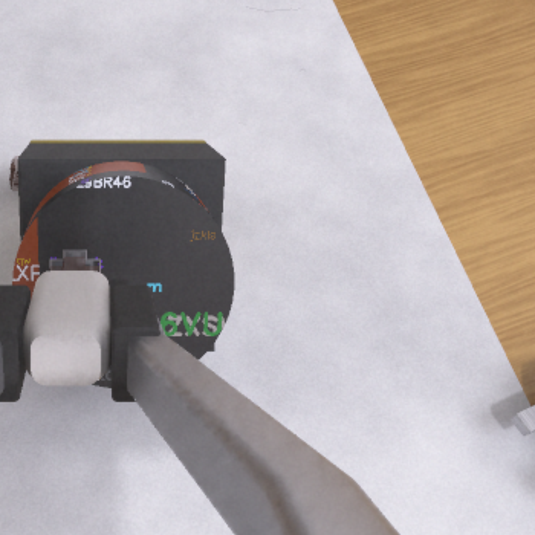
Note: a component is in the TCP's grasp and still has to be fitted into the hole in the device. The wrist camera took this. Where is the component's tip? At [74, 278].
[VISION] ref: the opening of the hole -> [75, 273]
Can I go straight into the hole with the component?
Yes. It's lined up and straight, so guide it straight in.
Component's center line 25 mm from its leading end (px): [70, 312]
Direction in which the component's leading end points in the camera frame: [0.00, -0.35, 0.94]
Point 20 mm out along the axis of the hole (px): [72, 298]
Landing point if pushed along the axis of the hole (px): [75, 273]
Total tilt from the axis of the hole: 0 degrees
